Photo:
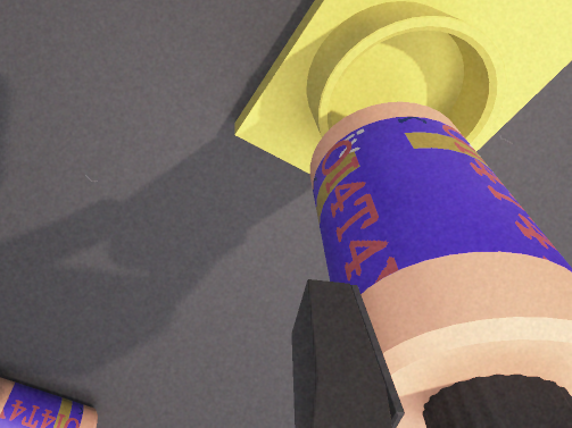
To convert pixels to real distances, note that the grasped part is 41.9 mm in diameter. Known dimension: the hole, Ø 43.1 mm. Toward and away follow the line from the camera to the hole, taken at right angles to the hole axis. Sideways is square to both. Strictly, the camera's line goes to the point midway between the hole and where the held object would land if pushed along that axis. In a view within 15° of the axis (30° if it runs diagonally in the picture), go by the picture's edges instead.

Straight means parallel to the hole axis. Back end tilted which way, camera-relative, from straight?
Away from the camera.
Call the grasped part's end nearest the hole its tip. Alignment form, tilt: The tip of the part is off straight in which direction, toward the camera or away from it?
The tip is off straight by 1.6° toward the camera.
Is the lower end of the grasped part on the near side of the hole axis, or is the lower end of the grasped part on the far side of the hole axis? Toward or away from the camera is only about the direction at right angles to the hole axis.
far side
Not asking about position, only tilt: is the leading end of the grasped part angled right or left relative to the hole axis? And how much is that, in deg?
right, 4.4°
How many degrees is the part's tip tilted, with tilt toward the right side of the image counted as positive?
4.4°
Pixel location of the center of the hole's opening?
[409, 108]
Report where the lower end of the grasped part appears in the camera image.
[381, 162]
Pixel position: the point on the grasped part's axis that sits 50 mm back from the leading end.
[449, 311]
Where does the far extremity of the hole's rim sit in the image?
[445, 158]
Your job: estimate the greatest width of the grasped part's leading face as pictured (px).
139 px
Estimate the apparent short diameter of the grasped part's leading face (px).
102 px
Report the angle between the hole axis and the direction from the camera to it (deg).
32.2°
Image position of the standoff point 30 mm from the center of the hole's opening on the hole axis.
[460, 162]
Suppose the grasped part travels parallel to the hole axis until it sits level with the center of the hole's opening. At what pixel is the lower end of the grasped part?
[376, 154]
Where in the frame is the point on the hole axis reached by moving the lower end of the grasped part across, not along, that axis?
[416, 115]
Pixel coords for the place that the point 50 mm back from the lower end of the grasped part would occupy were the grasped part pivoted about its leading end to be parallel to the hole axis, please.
[466, 299]
